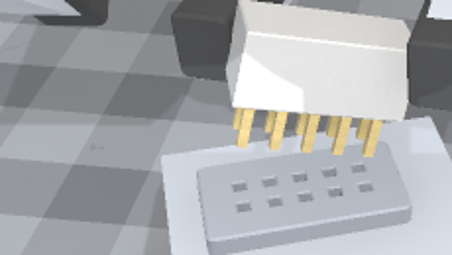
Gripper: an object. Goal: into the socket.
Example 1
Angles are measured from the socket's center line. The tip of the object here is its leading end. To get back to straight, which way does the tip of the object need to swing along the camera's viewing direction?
Away from the camera

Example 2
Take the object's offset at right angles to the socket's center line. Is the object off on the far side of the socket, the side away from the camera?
No

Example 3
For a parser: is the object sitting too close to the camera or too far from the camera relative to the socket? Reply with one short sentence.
It is too close to the camera.

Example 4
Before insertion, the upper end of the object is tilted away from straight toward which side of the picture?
Right

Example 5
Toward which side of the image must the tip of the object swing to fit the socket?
Right

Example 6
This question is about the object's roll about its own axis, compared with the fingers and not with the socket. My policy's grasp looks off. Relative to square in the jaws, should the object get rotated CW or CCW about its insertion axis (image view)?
CW

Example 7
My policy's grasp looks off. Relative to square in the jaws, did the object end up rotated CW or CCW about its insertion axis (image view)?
CCW
